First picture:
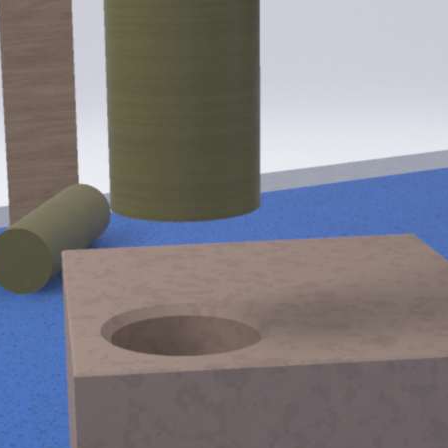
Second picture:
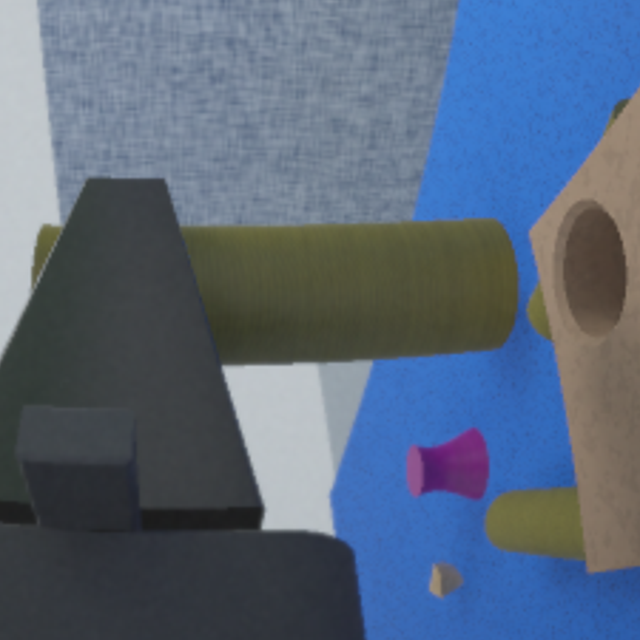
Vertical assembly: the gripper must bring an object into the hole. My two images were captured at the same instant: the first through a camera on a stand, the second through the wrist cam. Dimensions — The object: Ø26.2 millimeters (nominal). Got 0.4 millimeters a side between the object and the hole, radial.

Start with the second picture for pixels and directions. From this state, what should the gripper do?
It's lined up and straight, so push it straight in.

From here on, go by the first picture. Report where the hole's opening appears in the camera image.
[185, 328]

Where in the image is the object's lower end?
[184, 205]

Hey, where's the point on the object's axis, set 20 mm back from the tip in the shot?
[182, 90]

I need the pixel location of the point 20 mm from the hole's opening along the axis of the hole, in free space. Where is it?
[183, 219]

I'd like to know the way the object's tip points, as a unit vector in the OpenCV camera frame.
[0.03, 0.97, 0.24]

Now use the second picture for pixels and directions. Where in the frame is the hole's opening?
[586, 273]

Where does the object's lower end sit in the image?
[490, 284]

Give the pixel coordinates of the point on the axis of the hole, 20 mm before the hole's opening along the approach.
[501, 281]

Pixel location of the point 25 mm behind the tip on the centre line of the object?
[368, 291]

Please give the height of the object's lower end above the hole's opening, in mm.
22.5

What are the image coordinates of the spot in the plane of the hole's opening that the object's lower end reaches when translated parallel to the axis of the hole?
[587, 275]

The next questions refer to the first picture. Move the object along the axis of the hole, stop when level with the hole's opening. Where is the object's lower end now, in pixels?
[187, 328]
